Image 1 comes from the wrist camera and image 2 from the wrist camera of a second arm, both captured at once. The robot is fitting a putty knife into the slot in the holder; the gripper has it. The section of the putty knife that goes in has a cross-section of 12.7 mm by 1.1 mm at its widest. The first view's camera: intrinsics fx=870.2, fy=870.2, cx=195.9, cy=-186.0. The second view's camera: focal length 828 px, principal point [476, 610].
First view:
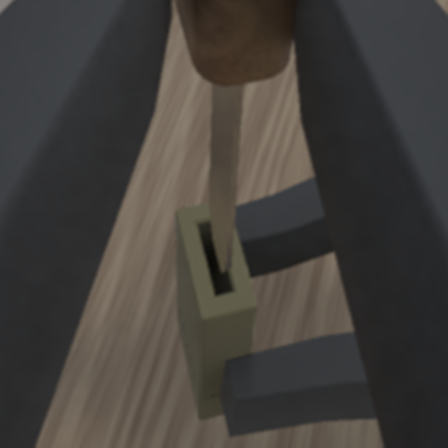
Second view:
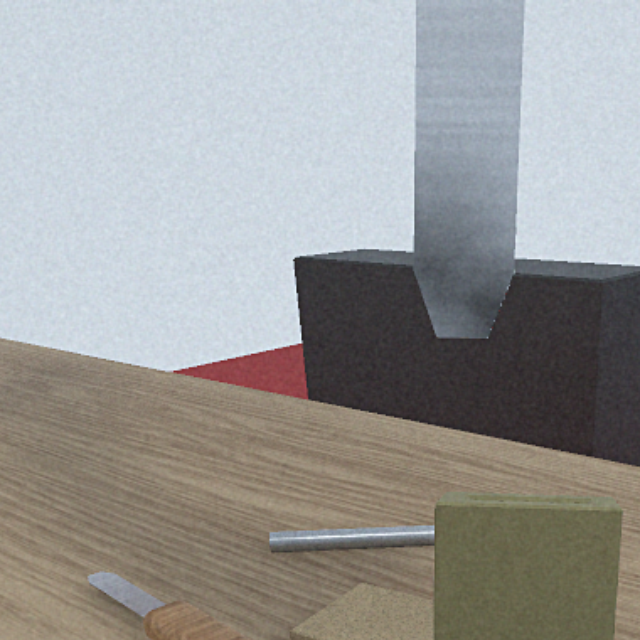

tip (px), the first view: [218, 255]
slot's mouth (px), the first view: [214, 255]
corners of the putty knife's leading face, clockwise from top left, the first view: [212, 238], [215, 238], [224, 272], [221, 273]
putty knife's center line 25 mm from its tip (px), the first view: [222, 183]
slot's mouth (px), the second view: [528, 499]
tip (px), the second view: [462, 338]
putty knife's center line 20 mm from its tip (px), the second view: [466, 167]
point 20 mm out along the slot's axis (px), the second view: [535, 340]
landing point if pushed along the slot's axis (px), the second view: [459, 494]
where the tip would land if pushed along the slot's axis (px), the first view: [216, 303]

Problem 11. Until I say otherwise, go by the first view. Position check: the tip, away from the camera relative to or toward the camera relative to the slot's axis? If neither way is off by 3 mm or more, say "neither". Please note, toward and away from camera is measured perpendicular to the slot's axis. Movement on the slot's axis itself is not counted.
toward

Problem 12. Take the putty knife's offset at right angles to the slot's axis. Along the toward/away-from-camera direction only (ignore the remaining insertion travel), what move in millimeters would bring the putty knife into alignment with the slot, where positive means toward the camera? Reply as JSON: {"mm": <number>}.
{"mm": -9.6}

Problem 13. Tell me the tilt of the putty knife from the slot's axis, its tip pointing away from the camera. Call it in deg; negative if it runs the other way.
0

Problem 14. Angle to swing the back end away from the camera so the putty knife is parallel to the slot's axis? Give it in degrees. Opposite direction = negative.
0

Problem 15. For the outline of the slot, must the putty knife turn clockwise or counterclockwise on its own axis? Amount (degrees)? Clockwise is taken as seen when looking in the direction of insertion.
0 degrees

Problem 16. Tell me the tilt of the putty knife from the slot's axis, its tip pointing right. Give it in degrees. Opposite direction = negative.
0

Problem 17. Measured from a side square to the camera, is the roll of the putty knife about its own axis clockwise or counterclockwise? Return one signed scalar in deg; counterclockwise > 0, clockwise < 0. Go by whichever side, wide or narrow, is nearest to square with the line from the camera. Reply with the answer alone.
17
